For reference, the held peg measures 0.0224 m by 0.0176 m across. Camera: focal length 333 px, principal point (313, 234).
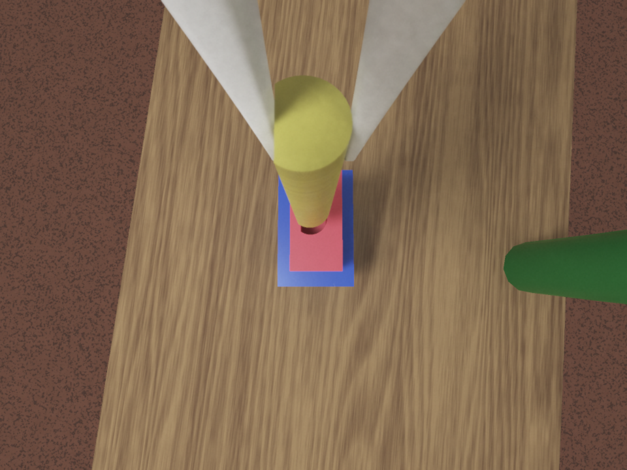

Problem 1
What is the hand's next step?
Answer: It's lined up and straight, so guide it straight in.
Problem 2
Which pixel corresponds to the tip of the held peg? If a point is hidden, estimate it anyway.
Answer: (309, 207)
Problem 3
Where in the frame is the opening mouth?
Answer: (310, 218)
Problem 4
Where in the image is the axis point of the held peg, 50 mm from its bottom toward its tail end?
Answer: (308, 186)
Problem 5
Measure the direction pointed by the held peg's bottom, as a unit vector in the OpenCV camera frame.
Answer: [0.00, 0.09, 1.00]
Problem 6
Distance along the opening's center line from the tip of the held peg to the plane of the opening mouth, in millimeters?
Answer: Hard to tell when looking along the axis: about 26 to 50 mm. A side view would settle it.
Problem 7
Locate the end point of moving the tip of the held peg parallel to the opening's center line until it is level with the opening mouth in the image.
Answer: (310, 218)
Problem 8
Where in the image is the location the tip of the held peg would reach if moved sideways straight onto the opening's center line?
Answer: (309, 207)
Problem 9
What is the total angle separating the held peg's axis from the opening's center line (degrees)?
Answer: 0 degrees
